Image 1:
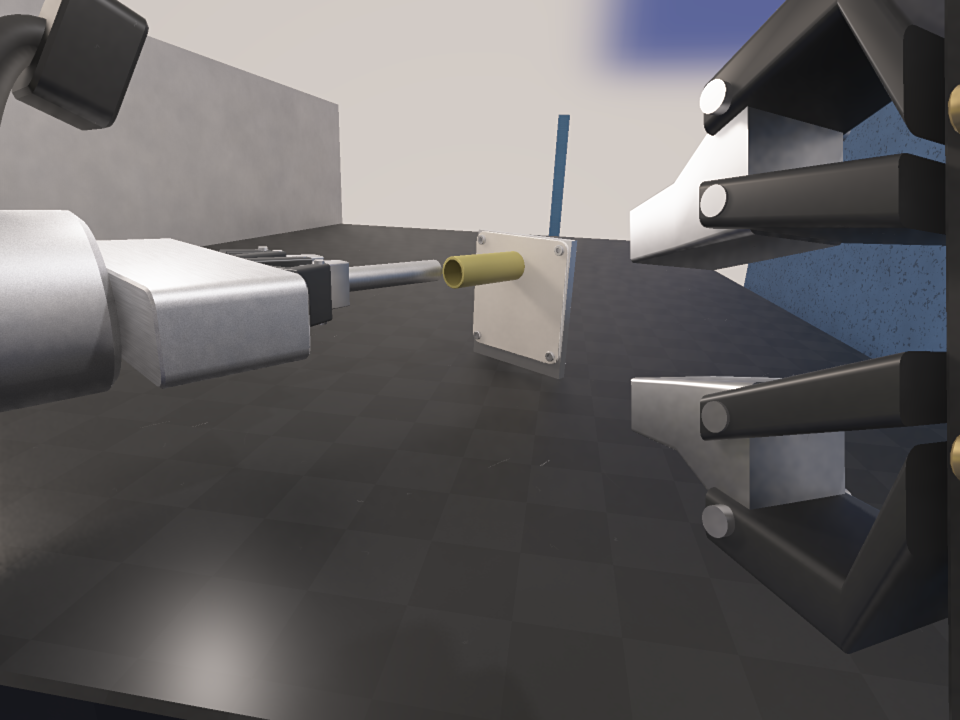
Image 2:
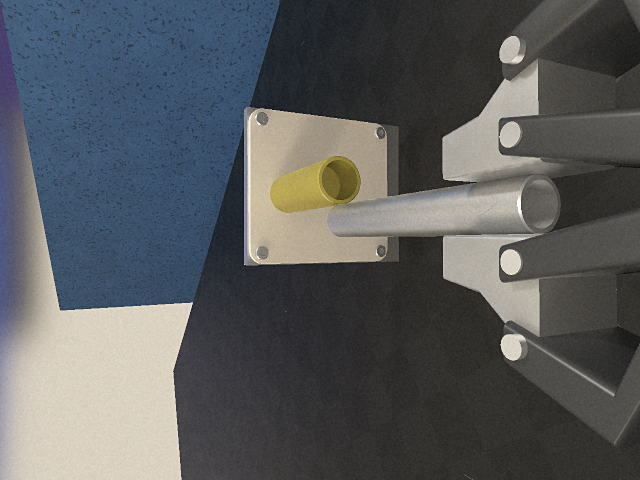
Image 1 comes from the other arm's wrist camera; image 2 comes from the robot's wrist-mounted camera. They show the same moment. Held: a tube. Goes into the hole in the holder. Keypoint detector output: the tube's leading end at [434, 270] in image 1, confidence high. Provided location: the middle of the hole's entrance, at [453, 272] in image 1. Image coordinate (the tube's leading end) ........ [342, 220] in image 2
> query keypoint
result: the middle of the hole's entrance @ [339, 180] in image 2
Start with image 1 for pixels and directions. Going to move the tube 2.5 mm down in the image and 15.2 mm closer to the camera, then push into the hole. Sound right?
Yes. It's already straight, so go ahead.
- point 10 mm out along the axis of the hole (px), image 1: [440, 274]
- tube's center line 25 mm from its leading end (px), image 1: [401, 273]
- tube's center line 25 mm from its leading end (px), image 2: [378, 217]
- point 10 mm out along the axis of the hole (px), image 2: [352, 176]
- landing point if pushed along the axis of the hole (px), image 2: [341, 220]
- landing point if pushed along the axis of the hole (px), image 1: [435, 270]
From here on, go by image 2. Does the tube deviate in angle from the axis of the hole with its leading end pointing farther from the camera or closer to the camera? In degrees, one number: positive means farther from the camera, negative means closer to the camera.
0
